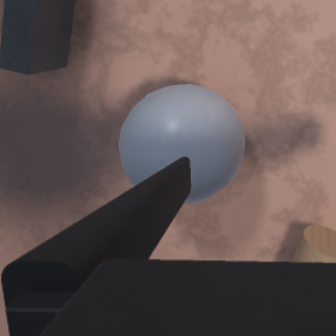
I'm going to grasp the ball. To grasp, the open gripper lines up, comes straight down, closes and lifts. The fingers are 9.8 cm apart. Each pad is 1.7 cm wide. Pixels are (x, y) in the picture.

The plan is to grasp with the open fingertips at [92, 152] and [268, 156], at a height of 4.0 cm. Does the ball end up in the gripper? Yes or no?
Yes
